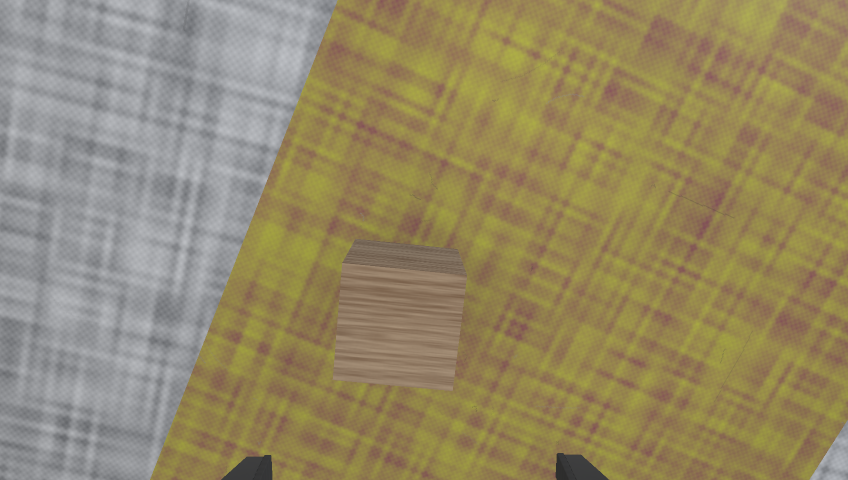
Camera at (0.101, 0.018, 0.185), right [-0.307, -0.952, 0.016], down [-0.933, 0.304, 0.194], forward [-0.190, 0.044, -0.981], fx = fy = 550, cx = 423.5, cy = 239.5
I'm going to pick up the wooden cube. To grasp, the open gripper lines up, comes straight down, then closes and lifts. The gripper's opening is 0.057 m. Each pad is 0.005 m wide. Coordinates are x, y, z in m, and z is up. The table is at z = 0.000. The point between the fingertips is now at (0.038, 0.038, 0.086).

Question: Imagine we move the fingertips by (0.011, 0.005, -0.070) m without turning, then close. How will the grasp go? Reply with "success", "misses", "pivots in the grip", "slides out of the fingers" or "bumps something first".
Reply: success
